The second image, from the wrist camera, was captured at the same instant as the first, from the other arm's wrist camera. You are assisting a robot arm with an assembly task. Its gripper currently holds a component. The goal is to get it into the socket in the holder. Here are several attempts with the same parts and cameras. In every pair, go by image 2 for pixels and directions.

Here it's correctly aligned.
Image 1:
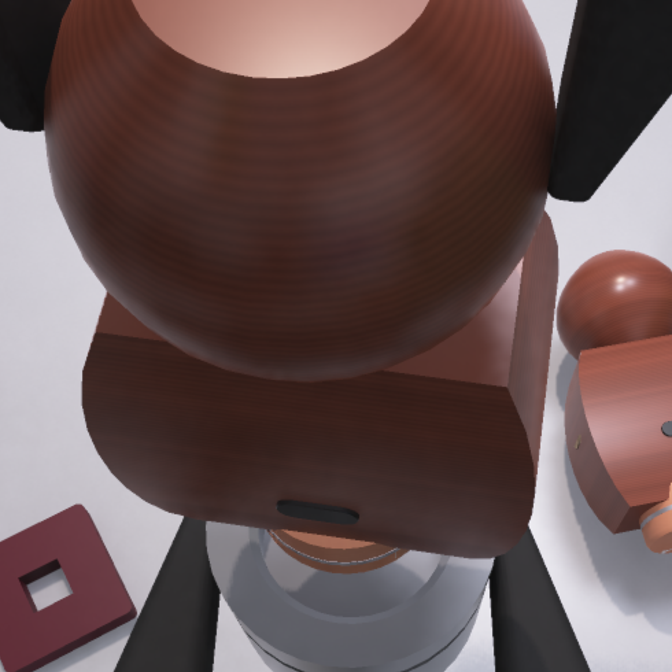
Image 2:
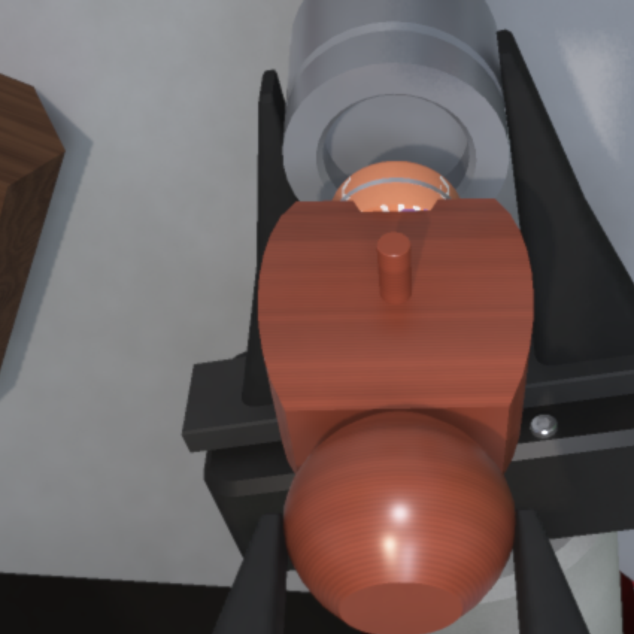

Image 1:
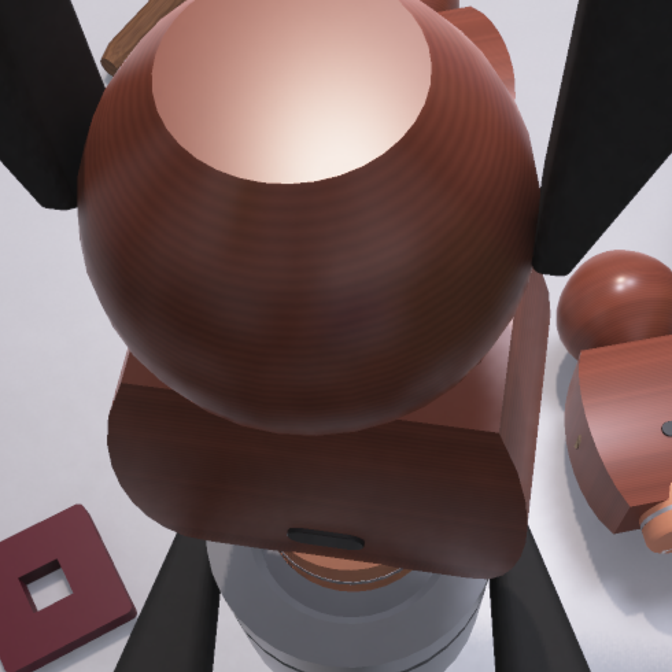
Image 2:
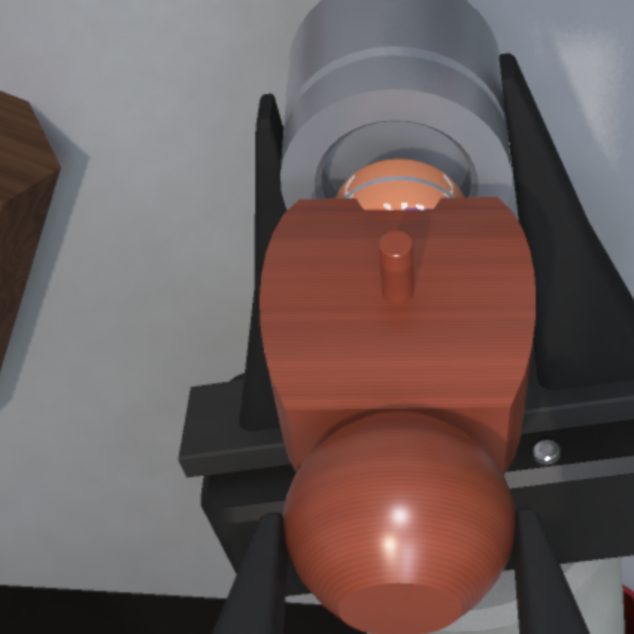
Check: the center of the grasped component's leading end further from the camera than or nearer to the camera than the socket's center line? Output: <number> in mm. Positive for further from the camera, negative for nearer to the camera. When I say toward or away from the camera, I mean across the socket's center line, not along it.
0.0
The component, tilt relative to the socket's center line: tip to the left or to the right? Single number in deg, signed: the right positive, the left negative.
1
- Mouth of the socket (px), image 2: (396, 188)
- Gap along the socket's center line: 4.3 mm

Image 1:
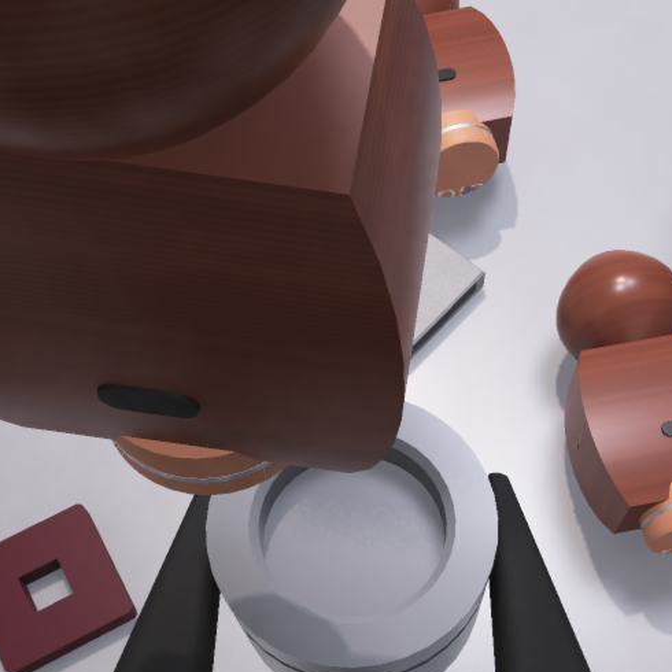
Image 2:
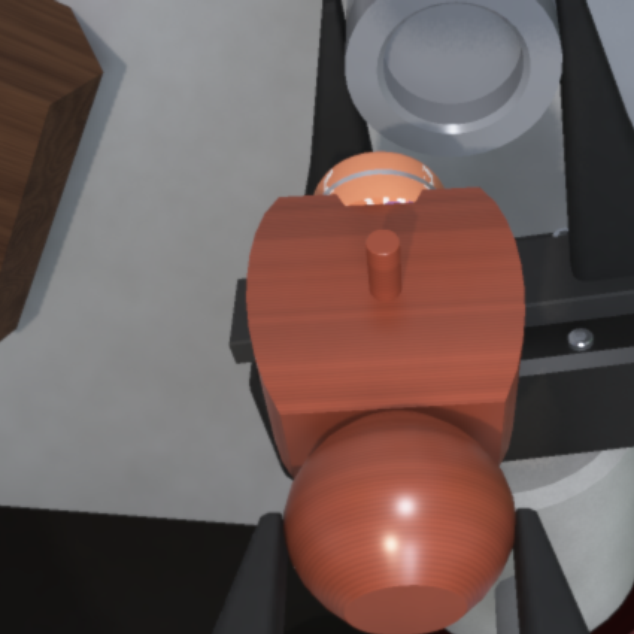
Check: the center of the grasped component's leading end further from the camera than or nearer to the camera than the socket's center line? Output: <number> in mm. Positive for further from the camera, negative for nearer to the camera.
-0.3
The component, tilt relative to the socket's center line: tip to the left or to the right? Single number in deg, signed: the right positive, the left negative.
-3
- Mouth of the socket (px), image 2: (453, 72)
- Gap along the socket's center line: 27.8 mm

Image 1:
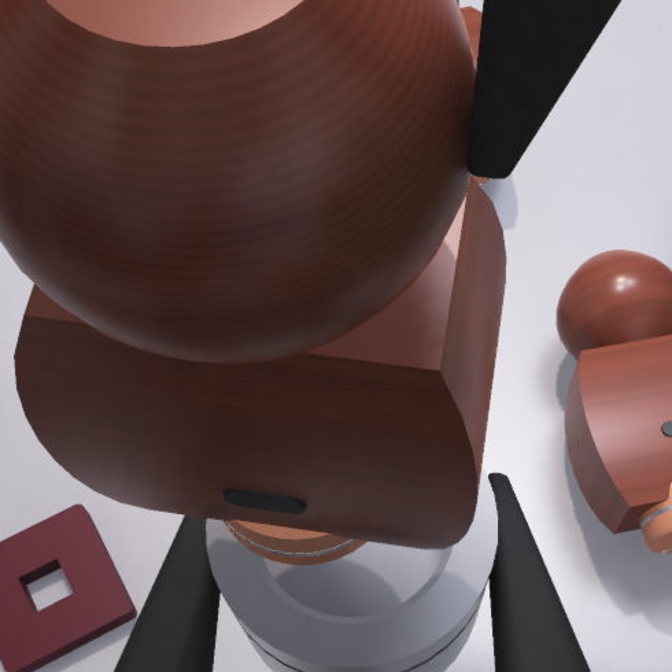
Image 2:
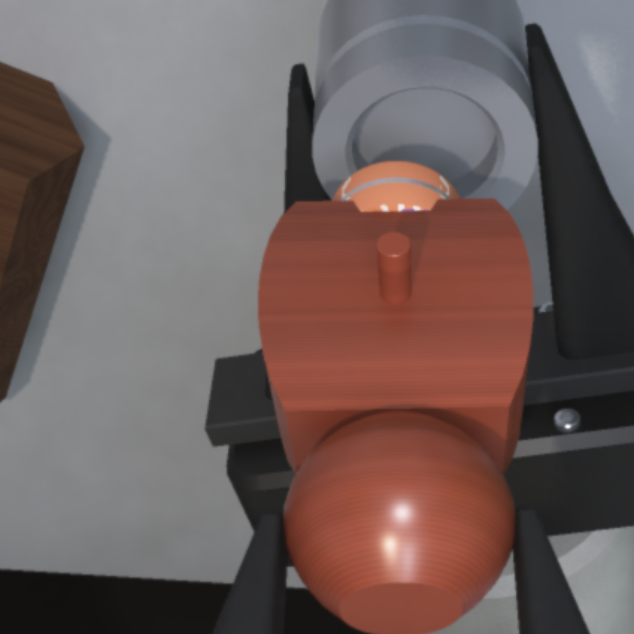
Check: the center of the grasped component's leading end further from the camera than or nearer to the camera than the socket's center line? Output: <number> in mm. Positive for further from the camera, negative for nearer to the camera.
0.1
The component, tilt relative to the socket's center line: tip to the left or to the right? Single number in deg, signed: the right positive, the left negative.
0
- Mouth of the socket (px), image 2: (425, 155)
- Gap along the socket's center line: 11.6 mm

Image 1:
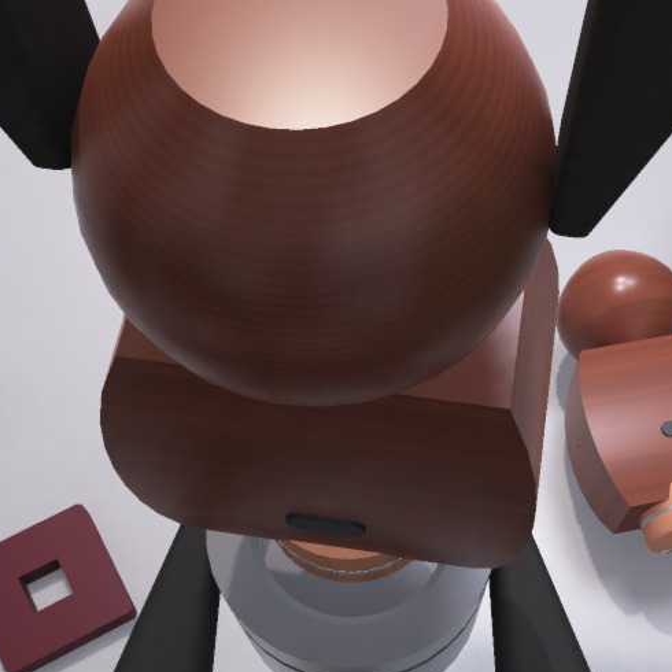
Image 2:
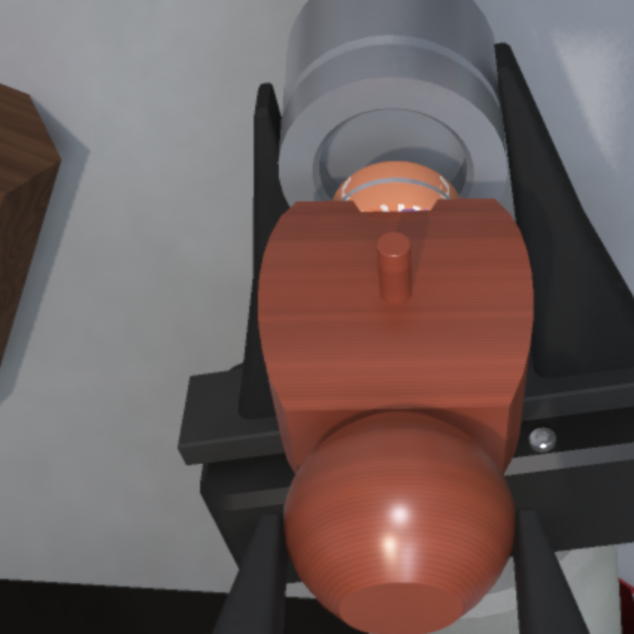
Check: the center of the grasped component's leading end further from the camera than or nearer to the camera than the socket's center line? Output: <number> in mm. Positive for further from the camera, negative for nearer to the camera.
0.0
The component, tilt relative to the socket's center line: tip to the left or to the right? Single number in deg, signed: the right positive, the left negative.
0
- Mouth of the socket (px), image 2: (393, 176)
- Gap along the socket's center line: 7.4 mm
